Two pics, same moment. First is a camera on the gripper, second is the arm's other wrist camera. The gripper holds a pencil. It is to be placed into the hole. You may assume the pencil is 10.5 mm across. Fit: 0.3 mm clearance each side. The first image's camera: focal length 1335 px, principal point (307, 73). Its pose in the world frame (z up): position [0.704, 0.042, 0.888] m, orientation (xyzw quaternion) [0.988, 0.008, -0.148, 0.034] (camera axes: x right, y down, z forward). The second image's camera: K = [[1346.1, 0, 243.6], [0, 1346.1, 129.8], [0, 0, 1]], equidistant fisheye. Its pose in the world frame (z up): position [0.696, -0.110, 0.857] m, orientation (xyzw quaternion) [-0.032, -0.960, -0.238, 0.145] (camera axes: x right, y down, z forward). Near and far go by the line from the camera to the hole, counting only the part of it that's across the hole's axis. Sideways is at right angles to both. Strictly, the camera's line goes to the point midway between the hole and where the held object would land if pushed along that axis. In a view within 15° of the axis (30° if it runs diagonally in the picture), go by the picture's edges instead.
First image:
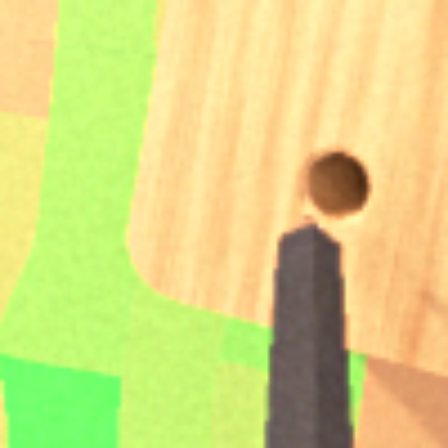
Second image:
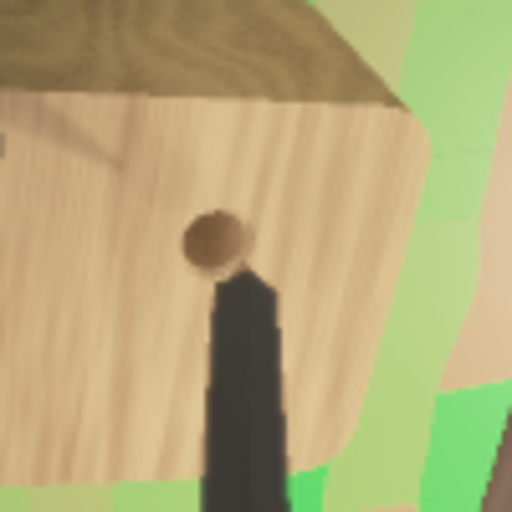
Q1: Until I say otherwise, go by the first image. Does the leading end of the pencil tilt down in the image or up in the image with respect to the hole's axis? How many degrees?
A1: 19° up
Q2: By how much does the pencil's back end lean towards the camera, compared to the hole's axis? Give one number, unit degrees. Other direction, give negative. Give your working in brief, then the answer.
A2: Leading end at (308, 218)
50 mm back along its center line: (308, 376)
If it were straight, that would be at (185, 288)
The difference has a component of 55.0 px closer to the camera
At about 7.69 px/mm, that's 55.0 / 7.69 = 7.2 mm
Its back end leans asin(7.2 / 50) = 8° that way, so its leading end points farther from the camera
=> 8
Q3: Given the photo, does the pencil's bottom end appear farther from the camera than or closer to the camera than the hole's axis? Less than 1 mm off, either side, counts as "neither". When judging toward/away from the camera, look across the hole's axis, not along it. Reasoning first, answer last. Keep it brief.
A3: The first image: leading end at (308, 218), hole at (336, 186)
The second image: leading end at (244, 265), hole at (215, 244)
Let g be the gap along the axis, d the offset away from the first image's camera, and s the offset downward in the first image
s ≈ 2.2 mm
In the first image it looks 6.2 mm out along the axis: 0.31 g + 0.95 d - 0.02 s = 6.2
In the second image it looks 5.1 mm out along the axis: 0.59 g - 0.11 d - 0.8 s = 5.1
Solving: g = 12.1 mm, d = 2.6 mm
=> farther
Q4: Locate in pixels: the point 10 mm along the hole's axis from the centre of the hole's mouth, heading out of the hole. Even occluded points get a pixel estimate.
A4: (318, 196)
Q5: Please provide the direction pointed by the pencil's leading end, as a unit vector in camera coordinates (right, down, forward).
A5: [0.00, -0.27, 0.96]
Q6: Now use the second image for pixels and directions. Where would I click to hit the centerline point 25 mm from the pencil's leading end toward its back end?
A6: (244, 333)
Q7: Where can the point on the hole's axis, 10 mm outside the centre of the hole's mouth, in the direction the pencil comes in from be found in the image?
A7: (233, 276)
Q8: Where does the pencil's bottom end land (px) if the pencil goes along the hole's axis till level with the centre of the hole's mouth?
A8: (222, 226)
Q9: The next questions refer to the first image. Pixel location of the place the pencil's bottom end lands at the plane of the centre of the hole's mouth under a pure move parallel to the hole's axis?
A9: (329, 205)
